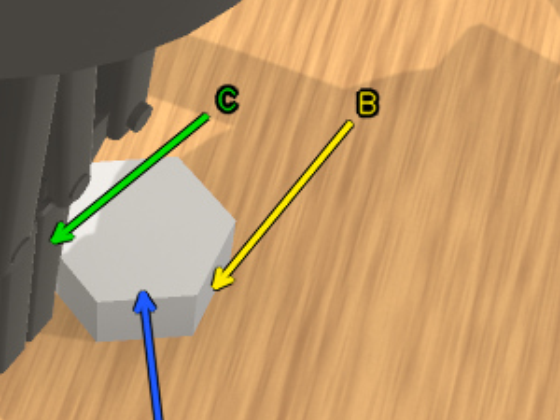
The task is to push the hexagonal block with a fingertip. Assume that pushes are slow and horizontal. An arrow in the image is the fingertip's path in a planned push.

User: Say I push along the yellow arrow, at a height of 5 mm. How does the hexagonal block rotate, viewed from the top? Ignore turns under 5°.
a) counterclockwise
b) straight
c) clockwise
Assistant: c
